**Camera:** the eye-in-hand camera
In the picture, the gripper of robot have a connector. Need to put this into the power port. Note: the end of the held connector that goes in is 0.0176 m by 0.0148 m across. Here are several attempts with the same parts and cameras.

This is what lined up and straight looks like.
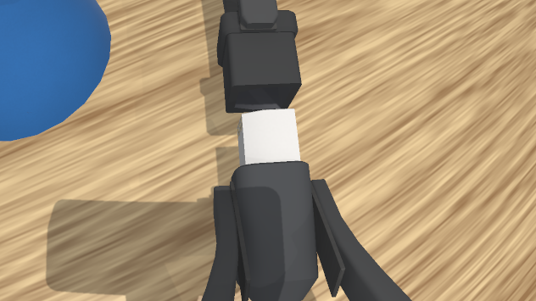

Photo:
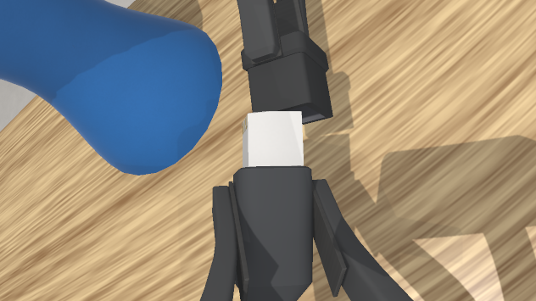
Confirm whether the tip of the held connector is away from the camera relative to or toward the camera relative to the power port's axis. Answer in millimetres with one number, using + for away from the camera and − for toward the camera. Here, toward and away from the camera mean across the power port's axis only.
-15.4

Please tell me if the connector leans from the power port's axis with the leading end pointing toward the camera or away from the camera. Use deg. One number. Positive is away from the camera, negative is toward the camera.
-2.5

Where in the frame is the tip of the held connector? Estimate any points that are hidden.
(269, 118)

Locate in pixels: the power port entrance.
(294, 117)

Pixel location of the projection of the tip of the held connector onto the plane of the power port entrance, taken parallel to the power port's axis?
(268, 107)

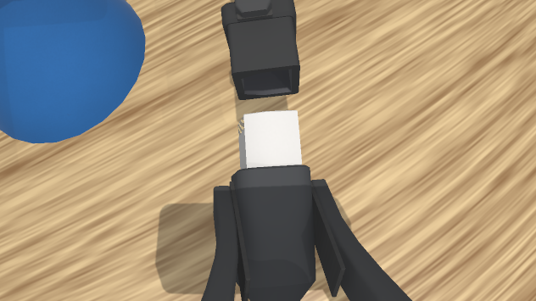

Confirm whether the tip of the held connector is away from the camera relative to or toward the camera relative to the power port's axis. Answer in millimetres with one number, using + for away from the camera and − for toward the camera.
-4.4

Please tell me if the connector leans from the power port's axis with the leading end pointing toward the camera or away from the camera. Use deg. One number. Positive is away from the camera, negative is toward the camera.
-5.4

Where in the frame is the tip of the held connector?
(265, 118)

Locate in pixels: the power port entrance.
(267, 84)

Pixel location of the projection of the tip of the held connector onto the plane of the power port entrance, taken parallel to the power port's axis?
(261, 79)

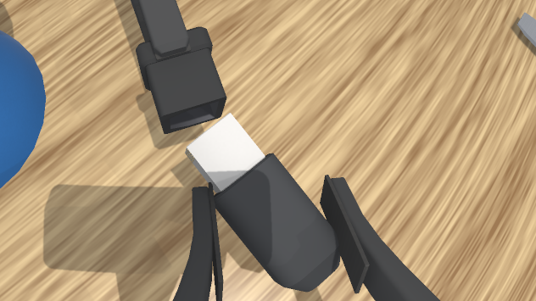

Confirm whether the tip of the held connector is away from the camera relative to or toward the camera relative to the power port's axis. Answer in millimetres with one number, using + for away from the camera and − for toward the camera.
-11.1

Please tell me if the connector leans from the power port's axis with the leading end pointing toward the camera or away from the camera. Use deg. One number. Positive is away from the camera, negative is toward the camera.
-6.7

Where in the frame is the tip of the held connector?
(205, 134)

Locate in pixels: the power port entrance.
(193, 117)

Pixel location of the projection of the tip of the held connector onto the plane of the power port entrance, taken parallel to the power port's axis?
(196, 105)

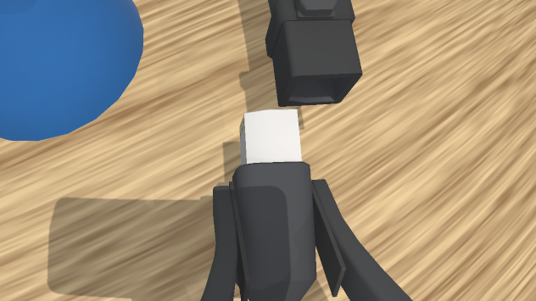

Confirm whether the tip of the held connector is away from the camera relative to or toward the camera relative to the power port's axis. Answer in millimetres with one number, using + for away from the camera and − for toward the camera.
+6.1

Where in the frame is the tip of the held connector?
(266, 119)

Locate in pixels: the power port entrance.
(318, 91)

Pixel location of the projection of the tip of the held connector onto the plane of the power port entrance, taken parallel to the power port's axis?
(264, 105)

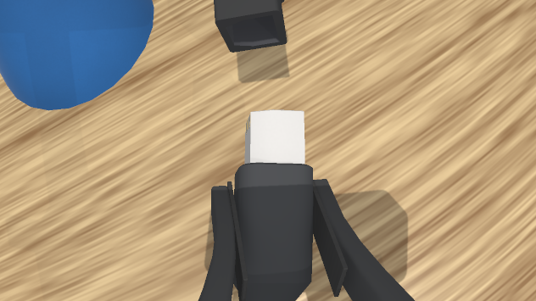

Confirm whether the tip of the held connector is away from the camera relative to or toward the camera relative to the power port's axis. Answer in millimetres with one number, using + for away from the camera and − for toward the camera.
-0.5

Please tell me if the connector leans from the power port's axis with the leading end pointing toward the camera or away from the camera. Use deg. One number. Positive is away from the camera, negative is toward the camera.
-0.4

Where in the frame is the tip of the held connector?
(272, 118)

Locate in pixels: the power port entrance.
(253, 33)

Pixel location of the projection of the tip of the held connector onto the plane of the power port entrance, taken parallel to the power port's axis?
(263, 31)

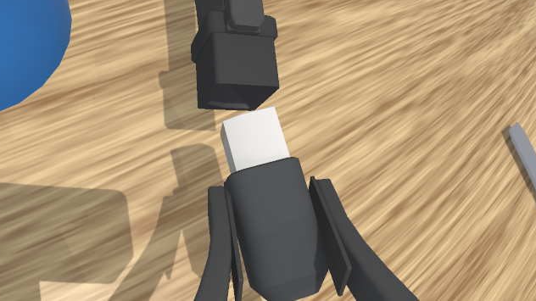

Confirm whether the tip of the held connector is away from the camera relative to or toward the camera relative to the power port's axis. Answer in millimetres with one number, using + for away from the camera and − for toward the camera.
-5.2

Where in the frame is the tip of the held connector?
(245, 121)

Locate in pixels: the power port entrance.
(236, 98)

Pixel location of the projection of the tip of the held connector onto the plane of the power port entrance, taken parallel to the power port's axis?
(242, 92)

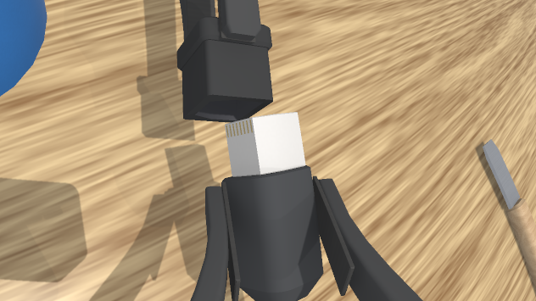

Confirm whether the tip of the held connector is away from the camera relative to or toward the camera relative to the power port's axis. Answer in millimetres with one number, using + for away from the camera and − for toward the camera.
-3.5

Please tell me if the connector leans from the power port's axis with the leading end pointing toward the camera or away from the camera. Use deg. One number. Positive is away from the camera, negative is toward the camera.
-12.5

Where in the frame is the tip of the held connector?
(257, 118)

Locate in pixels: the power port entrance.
(226, 110)

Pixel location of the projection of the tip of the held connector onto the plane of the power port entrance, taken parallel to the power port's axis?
(256, 104)
